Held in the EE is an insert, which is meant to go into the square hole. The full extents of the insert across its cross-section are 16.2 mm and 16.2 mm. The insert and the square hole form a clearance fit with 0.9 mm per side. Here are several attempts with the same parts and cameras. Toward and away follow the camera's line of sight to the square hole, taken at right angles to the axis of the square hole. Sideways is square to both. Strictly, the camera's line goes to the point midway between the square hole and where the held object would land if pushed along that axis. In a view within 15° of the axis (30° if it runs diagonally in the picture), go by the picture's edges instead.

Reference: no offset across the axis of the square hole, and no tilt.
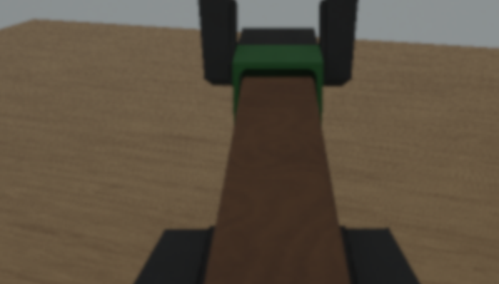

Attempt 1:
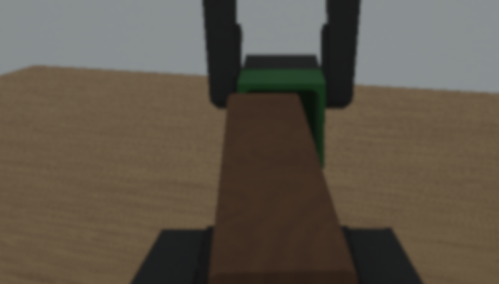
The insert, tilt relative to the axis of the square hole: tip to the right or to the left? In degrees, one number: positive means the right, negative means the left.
-2

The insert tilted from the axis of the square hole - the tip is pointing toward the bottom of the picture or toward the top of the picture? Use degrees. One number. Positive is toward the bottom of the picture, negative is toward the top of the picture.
0

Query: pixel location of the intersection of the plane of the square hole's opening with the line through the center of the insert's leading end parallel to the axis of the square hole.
[264, 119]

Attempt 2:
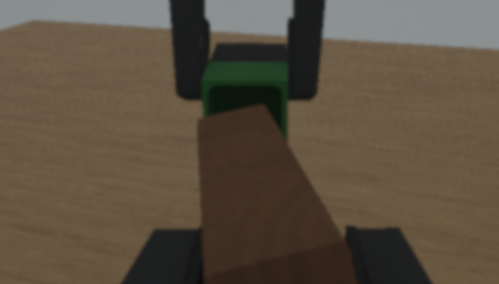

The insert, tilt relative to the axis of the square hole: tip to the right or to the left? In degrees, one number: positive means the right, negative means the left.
-6

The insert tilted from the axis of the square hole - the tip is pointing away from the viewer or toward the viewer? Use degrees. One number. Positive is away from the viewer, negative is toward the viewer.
8

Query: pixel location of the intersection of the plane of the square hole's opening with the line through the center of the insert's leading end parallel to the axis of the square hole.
[240, 127]

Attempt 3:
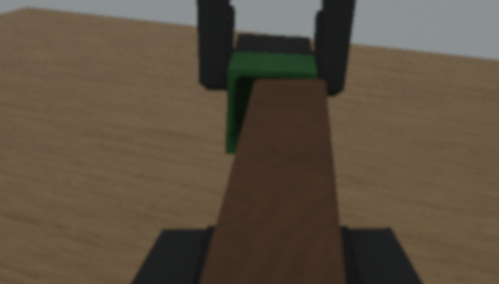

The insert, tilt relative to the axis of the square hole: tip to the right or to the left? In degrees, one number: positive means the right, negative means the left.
2

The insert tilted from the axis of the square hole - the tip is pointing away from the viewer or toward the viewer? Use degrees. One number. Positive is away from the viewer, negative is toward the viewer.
0

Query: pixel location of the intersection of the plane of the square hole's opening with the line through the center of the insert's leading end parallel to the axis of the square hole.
[289, 105]

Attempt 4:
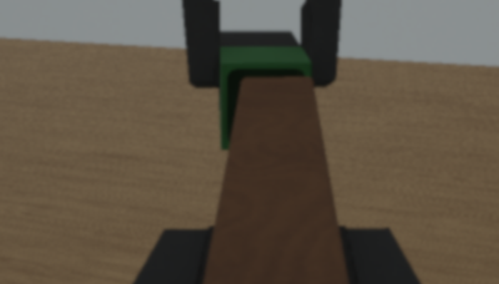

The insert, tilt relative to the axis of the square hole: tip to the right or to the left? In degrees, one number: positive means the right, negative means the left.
5

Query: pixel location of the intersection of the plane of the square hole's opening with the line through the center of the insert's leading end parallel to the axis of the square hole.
[276, 106]

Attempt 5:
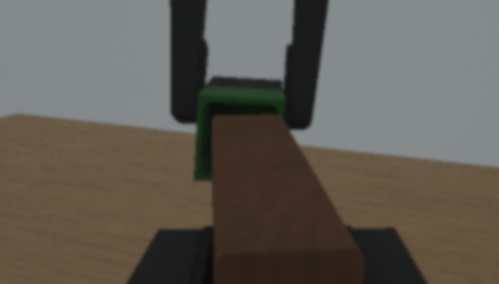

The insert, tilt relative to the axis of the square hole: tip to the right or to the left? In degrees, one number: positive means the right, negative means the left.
-5

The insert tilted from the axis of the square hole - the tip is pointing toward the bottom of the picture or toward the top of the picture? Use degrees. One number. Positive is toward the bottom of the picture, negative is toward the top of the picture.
0

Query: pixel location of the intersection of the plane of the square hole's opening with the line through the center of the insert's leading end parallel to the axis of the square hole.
[249, 141]

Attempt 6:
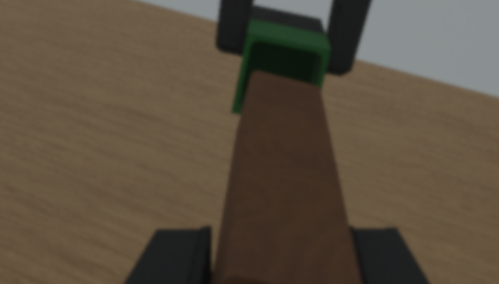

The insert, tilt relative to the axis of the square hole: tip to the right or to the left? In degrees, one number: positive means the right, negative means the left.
0

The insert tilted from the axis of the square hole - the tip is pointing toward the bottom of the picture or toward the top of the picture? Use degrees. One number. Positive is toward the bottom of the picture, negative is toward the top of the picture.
0

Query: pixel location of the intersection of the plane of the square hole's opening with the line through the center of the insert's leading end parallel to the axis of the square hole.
[278, 93]

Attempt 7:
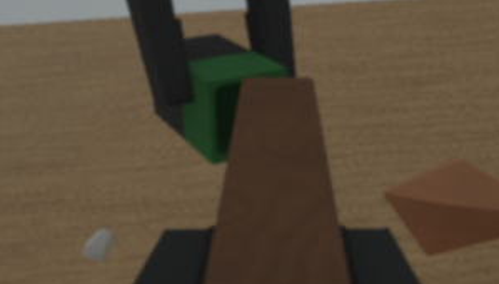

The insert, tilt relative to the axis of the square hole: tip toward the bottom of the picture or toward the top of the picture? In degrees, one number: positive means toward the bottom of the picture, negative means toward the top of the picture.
-15

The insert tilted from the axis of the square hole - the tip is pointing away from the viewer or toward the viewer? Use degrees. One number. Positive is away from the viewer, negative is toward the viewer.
23

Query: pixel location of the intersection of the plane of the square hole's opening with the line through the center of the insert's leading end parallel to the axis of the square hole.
[252, 96]
